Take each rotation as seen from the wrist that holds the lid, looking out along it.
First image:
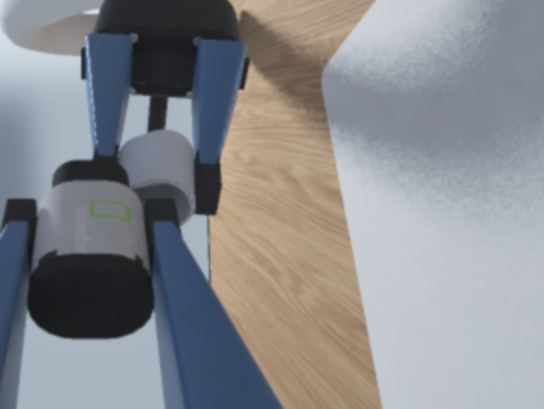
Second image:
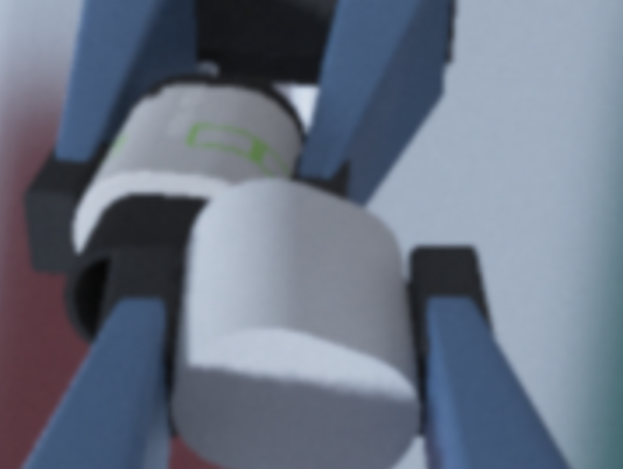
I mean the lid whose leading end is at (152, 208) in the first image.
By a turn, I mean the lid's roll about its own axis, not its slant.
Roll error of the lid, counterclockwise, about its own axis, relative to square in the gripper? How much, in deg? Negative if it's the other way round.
-25
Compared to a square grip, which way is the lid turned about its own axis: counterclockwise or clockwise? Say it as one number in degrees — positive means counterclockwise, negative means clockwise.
-25
